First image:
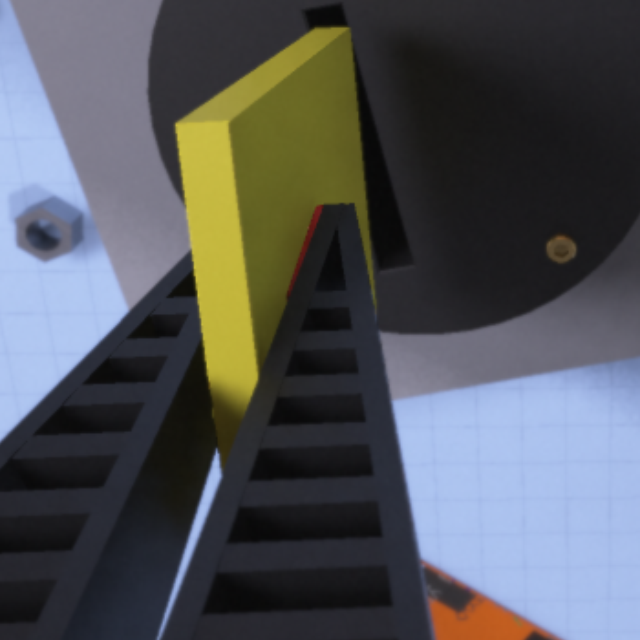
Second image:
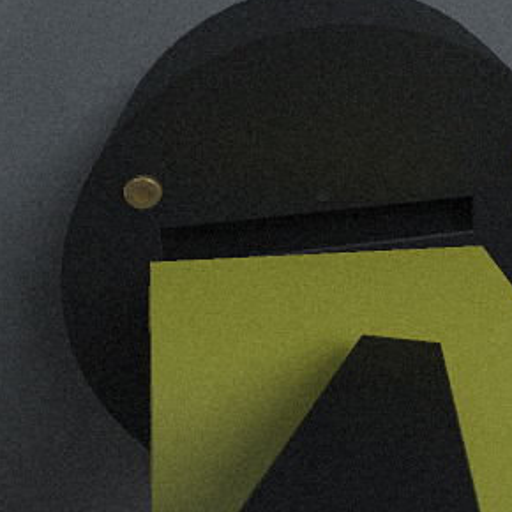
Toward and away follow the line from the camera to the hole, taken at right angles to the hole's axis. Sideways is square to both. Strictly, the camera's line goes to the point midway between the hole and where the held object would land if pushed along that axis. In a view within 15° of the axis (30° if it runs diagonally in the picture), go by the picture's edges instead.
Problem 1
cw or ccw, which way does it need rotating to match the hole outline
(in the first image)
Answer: ccw
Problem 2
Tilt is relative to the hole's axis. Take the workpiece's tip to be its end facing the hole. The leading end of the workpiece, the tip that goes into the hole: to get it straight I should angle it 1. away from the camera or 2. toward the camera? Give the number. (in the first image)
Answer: 2
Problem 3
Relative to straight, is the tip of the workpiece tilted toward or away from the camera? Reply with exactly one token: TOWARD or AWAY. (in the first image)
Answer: AWAY
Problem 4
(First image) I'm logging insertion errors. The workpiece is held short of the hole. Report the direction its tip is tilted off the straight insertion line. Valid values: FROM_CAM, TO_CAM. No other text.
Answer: FROM_CAM
